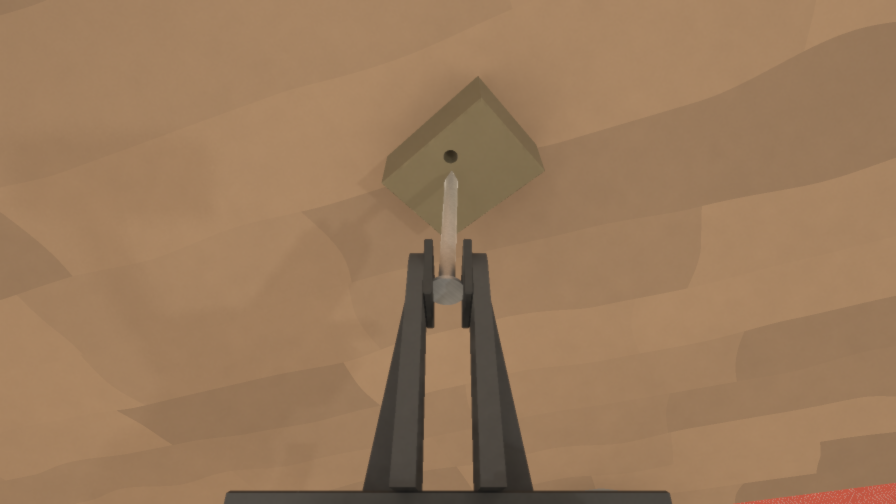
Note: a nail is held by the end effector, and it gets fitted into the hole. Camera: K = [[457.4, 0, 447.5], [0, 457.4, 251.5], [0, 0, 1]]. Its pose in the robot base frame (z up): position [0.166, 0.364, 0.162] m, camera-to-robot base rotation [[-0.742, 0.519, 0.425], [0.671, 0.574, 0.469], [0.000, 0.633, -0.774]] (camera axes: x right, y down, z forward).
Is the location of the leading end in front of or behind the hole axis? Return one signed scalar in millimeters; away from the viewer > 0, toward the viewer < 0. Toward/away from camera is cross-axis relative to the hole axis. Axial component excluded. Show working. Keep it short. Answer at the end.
Leading end at (451, 171), hole at (450, 156)
Gap along the axis ≈ 0.2 mm
Pushed straight in, it lands at (451, 171)
Its miss has a component of 14.7 px away from the viewer
Scale that way ≈ 2.6 px/mm
Offset = 14.7 / 2.6 = 5.7 mm
Answer: 5.7
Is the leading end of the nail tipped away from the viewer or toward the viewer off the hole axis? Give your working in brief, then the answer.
If it were straight, the nail would be seen about 29° from end-on
It's seen about 31° from end-on
Its rear end leans 31 - 29 = 2° away from the viewer, so its leading end points toward the viewer
Answer: Toward
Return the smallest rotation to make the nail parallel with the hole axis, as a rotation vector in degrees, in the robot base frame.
[0, -3, 0]
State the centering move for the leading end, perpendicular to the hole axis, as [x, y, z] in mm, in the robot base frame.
[-3.5, -4.5, 0.0]
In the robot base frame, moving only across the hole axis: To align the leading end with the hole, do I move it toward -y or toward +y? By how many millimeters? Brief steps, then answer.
Move to the right ≈ -0.3 mm, along [-0.75, 0.66, 0.00]
Move away from the viewer ≈ -5.7 mm, along [0.66, 0.75, 0.00]
y: -0.3 × 0.66 + -5.7 × 0.75 = -4.5 mm
Answer: 4.5 mm -y
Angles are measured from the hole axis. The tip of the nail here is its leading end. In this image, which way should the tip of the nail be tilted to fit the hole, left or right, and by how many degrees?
Left, 2 degrees
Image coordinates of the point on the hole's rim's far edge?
(450, 163)
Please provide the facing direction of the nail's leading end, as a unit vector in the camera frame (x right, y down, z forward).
[0.03, -0.66, 0.75]
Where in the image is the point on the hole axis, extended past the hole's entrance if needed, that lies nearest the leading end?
(450, 156)
